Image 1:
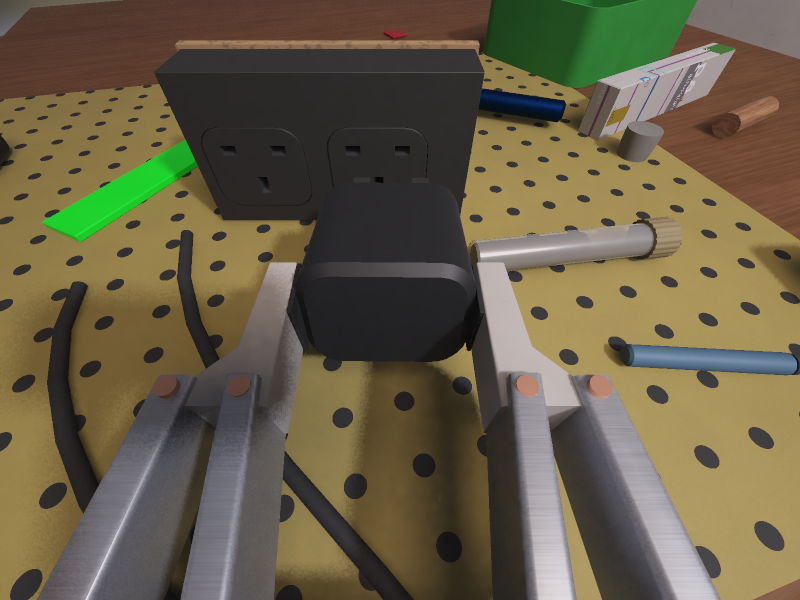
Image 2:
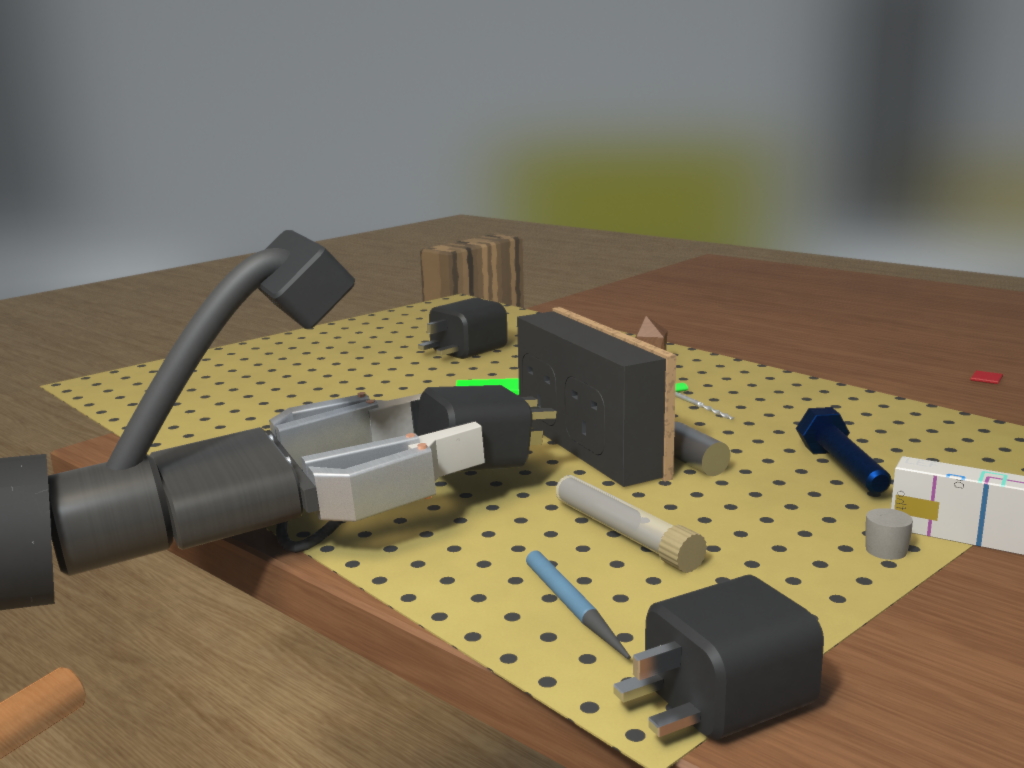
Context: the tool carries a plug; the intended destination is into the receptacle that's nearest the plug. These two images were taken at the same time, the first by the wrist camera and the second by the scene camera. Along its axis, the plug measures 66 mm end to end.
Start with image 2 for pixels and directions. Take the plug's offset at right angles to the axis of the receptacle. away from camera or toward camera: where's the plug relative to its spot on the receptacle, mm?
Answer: toward camera, 7.0 mm
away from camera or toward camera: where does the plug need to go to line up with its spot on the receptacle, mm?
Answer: away from camera, 7.0 mm
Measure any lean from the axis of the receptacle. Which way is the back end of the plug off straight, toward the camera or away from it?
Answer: Toward the camera, by 2°.
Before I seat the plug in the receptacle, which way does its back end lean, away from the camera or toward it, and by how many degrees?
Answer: Toward the camera, by 2 degrees.
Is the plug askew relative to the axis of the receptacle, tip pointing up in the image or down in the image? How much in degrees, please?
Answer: down, 7 degrees
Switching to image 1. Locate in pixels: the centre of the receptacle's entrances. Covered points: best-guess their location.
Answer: [378, 170]
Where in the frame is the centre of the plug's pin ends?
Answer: [391, 204]
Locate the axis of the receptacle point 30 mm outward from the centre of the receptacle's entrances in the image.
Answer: [376, 210]
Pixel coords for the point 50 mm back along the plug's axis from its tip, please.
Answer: [387, 285]
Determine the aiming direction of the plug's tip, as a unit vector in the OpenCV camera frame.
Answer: [0.01, -0.69, 0.73]
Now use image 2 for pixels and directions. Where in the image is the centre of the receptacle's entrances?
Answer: [584, 415]
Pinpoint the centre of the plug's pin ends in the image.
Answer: [542, 423]
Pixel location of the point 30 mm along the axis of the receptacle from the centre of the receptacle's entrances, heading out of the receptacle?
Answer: [537, 424]
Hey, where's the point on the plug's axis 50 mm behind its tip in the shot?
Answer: [460, 427]
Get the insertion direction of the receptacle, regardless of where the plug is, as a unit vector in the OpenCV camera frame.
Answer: [0.89, -0.16, 0.42]
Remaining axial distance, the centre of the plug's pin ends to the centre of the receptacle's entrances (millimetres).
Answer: 30.1 mm
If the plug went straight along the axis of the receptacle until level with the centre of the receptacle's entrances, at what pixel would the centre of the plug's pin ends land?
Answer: [589, 414]
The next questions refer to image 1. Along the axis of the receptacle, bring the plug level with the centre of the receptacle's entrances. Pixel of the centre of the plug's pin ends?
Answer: [392, 164]
